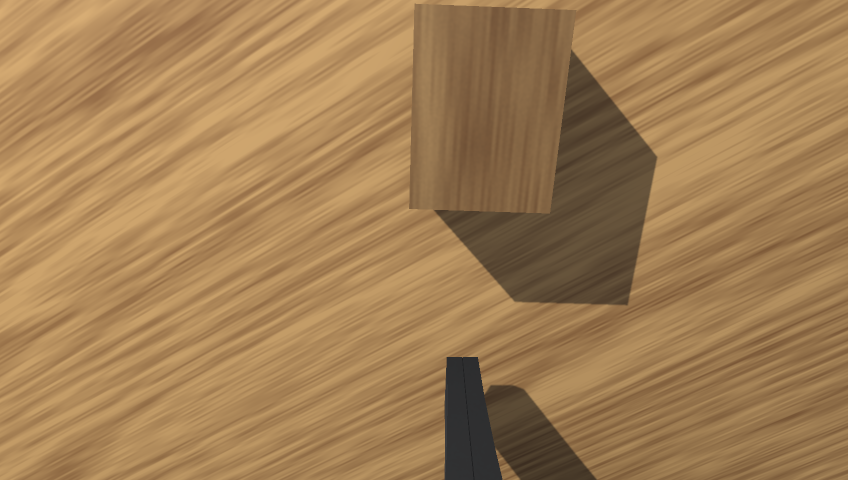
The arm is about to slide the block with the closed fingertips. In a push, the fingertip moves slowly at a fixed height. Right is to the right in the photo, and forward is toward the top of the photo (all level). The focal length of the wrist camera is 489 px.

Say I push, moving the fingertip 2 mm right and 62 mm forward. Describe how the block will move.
It slides along with almost no turn.
